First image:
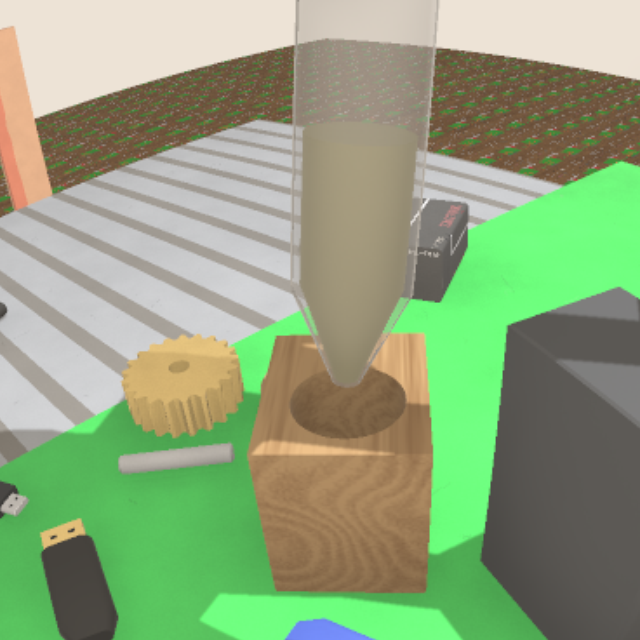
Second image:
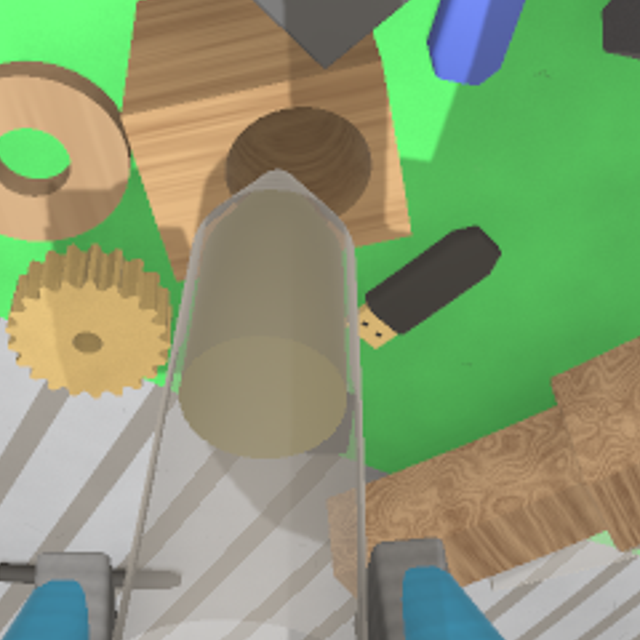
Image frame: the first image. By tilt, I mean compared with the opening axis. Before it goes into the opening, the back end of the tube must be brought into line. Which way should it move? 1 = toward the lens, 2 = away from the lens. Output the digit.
1
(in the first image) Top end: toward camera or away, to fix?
toward
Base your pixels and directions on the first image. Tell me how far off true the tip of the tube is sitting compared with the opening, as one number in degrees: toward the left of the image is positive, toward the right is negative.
6°
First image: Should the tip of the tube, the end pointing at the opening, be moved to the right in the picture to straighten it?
Yes
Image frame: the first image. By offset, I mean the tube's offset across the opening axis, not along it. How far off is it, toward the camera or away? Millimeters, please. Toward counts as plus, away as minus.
-4 mm
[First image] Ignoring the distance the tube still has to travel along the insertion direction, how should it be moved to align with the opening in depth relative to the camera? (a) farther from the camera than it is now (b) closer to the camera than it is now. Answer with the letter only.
b
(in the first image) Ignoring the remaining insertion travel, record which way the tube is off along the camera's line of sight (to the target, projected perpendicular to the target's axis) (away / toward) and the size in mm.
Away, 4 mm
